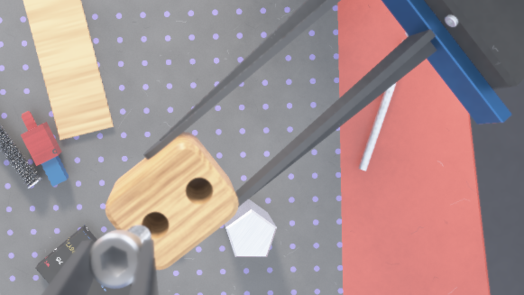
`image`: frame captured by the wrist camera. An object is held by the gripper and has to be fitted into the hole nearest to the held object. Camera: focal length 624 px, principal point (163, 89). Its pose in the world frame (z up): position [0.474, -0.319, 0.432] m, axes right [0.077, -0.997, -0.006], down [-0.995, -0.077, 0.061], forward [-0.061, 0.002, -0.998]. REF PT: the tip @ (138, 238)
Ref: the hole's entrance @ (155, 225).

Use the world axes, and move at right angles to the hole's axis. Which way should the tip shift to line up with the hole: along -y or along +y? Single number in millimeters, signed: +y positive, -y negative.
-4.4
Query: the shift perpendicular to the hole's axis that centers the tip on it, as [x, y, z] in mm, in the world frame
[-3.1, -4.4, 0.0]
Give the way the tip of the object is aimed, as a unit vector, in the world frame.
[-0.16, -0.10, -0.98]
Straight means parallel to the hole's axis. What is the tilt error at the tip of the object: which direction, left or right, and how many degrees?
Right, 5.9°
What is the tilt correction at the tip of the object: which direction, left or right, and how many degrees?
Left, 5.9°
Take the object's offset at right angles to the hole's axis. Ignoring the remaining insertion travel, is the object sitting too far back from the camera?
No.
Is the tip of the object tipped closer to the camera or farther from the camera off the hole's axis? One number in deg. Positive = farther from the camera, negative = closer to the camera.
9.2
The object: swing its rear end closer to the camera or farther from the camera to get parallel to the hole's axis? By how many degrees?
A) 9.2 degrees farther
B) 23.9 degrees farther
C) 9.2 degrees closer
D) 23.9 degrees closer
A
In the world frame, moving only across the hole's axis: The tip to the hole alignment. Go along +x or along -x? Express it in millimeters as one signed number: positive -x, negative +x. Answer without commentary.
3.1
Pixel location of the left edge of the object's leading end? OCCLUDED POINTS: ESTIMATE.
(125, 235)
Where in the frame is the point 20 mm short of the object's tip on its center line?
(127, 248)
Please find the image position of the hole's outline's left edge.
(141, 223)
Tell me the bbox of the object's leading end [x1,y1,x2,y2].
[125, 224, 151, 251]
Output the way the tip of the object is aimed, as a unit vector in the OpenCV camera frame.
[0.10, 0.10, 0.99]
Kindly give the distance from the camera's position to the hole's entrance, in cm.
21.3 cm
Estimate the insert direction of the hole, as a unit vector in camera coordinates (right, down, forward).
[0.02, -0.07, 1.00]
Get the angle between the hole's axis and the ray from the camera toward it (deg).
16.4
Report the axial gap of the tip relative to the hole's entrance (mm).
24.9
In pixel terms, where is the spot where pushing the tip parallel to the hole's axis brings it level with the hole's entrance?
(143, 215)
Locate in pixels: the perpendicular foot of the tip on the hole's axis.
(152, 249)
